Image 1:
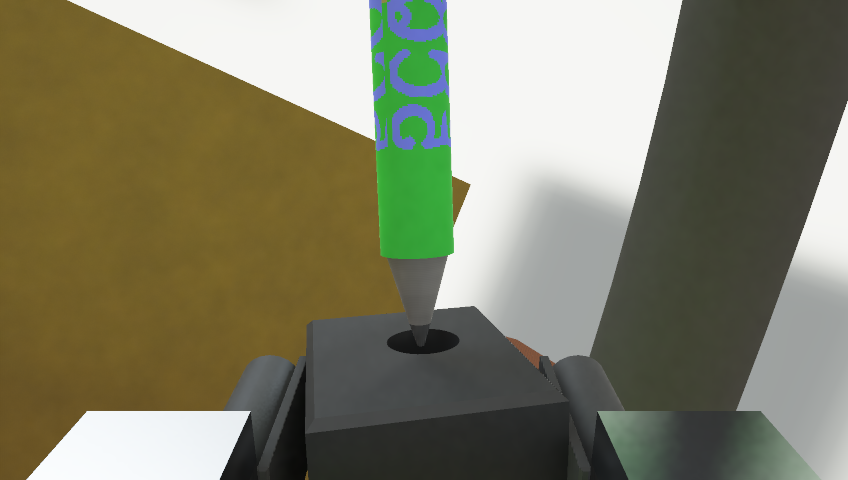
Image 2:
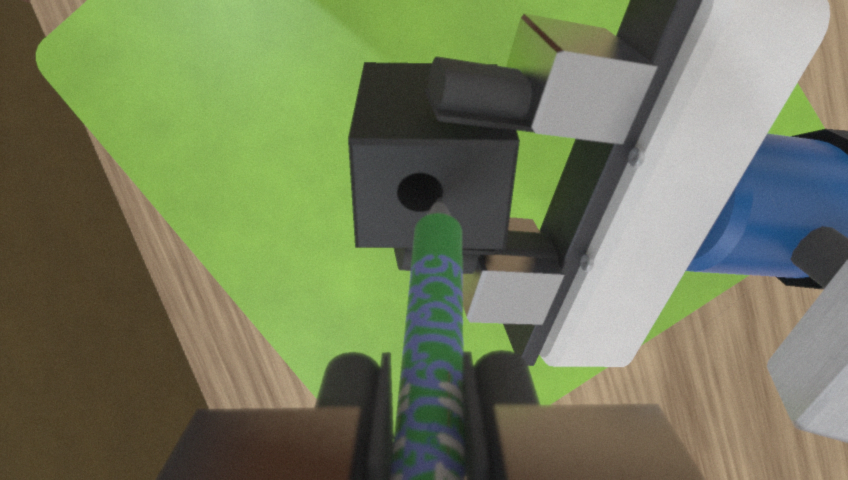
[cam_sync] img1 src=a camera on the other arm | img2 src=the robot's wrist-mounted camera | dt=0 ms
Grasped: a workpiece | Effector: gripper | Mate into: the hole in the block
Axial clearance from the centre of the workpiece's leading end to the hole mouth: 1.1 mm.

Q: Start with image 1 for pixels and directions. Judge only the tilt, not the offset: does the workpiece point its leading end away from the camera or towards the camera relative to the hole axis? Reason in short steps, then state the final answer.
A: If it were straight, the workpiece would be seen about 70° from end-on
It's seen about 73° from end-on
Its rear end leans 73 - 70 = 3° away from the camera, so its leading end points towards the camera
=> towards
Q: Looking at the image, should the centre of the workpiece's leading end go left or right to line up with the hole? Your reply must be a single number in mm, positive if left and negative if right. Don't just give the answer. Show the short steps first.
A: Leading end at (420, 345), hole at (423, 340)
Gap along the axis ≈ 1.1 mm
Pushed straight in, it lands at (421, 352)
Its miss has a component of 2.4 px left
Scale that way ≈ 6.49 px/mm
Offset = 2.4 / 6.49 = 0.4 mm
=> -0.4
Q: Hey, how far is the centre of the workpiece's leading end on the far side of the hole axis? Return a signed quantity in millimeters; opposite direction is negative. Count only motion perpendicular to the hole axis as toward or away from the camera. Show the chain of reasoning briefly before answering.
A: Image 1: leading end at (420, 345), hole at (423, 340)
Image 2: leading end at (439, 199), hole at (420, 192)
Let g be the gap along the axis, d the offset away from image 1's camera, and s the offset to the right in image 1
s ≈ -0.4 mm
In image 1 it looks -0.6 mm out along the axis: 0.94 g + 0.34 d = -0.6
In image 2 it looks 4.8 mm across the axis (right is positive): -0.98 d + 0.19 s = 4.8
Solving: g = 1.2 mm, d = -5.0 mm
=> -5.0
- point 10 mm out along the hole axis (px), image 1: (421, 279)
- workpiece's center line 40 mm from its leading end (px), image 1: (410, 70)
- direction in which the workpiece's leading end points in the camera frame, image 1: [0.04, 0.99, 0.13]
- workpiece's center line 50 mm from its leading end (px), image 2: (433, 351)
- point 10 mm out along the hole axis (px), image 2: (420, 215)
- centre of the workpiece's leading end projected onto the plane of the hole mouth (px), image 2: (439, 197)
